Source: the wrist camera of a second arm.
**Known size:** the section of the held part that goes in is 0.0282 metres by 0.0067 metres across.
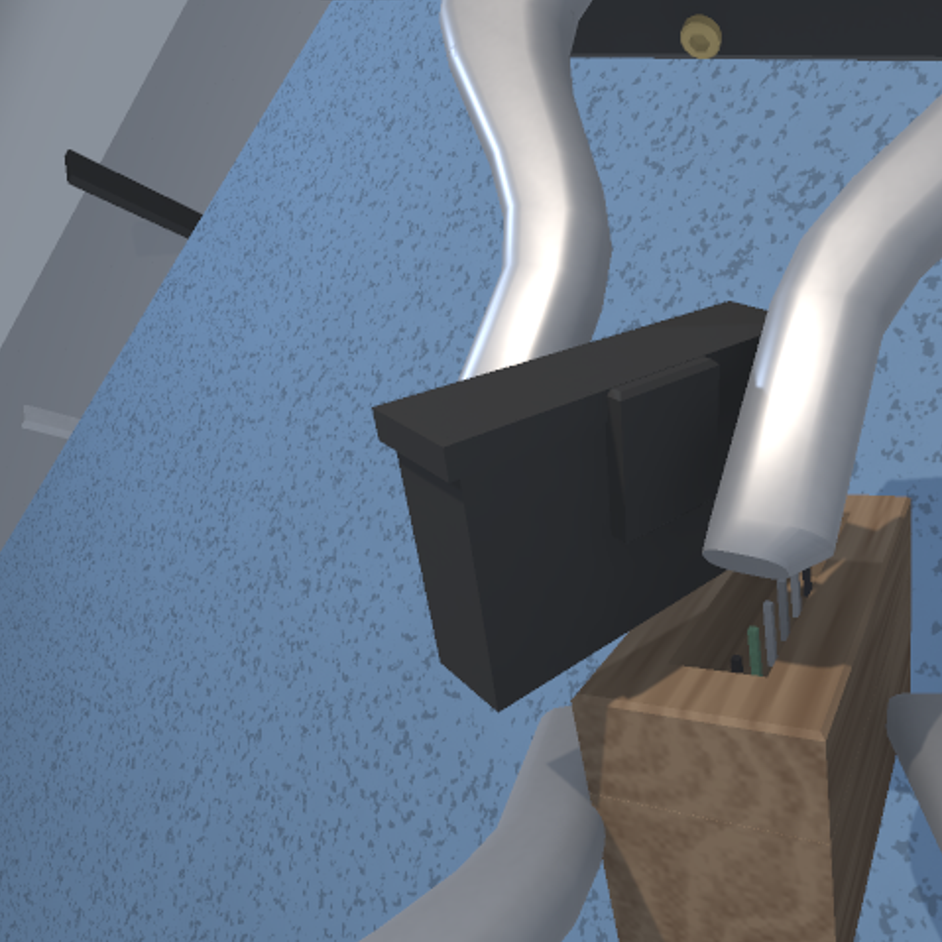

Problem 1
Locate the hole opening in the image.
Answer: [773, 575]

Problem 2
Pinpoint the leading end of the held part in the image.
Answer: [629, 596]

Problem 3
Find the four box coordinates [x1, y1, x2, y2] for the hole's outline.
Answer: [667, 508, 851, 677]

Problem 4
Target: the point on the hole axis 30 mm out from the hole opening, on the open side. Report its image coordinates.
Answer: [745, 197]

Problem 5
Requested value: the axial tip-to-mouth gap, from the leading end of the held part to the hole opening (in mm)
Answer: 3

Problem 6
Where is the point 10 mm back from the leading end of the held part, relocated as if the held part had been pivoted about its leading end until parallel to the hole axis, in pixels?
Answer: [609, 472]

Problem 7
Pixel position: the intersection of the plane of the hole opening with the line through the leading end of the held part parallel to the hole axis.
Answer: [634, 631]

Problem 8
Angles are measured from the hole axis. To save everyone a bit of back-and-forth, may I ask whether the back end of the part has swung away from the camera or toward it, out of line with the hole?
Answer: Toward

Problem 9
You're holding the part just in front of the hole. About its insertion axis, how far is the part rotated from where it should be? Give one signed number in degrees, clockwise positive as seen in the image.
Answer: +22°

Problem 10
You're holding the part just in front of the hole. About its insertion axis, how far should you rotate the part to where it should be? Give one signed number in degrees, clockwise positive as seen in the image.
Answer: -22°

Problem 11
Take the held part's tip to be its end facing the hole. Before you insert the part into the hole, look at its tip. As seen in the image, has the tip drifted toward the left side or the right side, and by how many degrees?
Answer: The left side, 6 degrees

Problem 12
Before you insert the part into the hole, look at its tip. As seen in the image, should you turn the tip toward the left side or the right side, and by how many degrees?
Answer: The right side, 6 degrees

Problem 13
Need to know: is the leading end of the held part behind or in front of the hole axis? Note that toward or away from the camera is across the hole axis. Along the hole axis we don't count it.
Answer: in front

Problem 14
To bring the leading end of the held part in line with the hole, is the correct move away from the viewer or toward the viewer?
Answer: away

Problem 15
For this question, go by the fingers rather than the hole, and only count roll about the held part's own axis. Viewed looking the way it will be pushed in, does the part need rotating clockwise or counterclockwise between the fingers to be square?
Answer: counterclockwise
